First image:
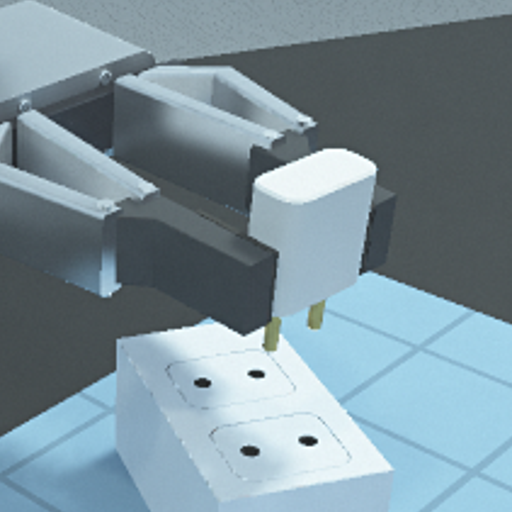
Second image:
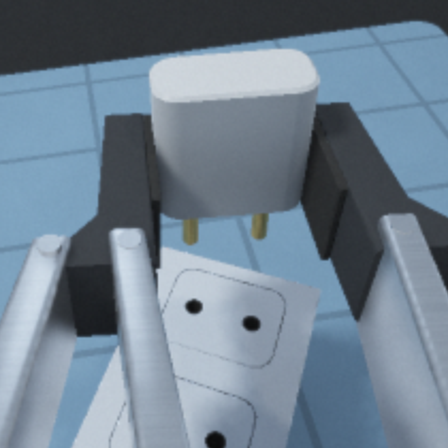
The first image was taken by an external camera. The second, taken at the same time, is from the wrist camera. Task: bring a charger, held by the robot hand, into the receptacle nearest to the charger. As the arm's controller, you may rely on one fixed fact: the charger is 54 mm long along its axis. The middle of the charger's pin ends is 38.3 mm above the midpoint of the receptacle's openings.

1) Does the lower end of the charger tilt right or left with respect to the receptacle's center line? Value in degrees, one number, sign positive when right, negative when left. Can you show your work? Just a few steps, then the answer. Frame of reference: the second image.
Lower end at [224, 238]
50 mm back along its center line: [232, 85]
If it were straight, that would be at [235, 94]
The difference has a component of 3.7 px left
At about 4.54 px/mm, that's 3.7 / 4.54 = 0.8 mm
Its tail end leans asin(0.8 / 50) = 1° that way, so its lower end points right
Answer: +1

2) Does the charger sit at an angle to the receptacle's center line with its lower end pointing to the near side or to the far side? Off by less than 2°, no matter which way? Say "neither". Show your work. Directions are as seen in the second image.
Lower end at [224, 238]
50 mm back along its center line: [232, 85]
If it were straight, that would be at [235, 94]
The difference has a component of 8.6 px to the far side
At about 2.75 px/mm, that's 8.6 / 2.75 = 3.1 mm
Its tail end leans asin(3.1 / 50) = 4° that way, so its lower end points to the near side
Answer: near side

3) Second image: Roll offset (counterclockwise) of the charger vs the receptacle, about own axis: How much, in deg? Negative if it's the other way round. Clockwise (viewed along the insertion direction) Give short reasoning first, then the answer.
Across its lower end, its midline runs from [182, 241] to [266, 234]
Matched to the receptacle, that would run from [184, 228] to [265, 247]
So it's rolled about 24° counterclockwise
Answer: +24

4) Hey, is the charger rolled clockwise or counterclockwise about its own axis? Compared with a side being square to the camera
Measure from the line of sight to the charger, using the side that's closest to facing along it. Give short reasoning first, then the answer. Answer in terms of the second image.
Across its lower end, its midline runs from [182, 241] to [266, 234]
Square to the camera, that would run from [182, 235] to [266, 240]
So it's rolled about 11° counterclockwise
Answer: counterclockwise

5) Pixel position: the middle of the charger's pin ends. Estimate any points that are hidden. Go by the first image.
[292, 337]

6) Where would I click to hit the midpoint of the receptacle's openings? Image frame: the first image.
[279, 445]

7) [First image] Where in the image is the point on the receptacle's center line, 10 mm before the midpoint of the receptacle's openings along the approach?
[281, 418]

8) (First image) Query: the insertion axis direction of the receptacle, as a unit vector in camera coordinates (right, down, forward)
[0.04, 0.86, 0.51]

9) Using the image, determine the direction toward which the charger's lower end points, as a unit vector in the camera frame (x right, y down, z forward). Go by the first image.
[0.00, 0.83, 0.55]

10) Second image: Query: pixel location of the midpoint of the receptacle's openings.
[222, 314]

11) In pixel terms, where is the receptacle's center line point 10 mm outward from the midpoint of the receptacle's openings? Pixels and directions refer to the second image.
[223, 297]

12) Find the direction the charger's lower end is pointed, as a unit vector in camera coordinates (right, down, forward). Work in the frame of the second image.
[0.07, 0.73, 0.68]

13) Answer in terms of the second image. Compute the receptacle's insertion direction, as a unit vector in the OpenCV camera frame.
[0.06, 0.69, 0.72]

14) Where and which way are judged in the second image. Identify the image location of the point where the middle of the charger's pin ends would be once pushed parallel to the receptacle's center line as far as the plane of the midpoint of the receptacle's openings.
[218, 313]

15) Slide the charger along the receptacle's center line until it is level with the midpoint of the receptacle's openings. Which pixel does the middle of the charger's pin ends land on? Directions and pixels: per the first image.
[283, 445]
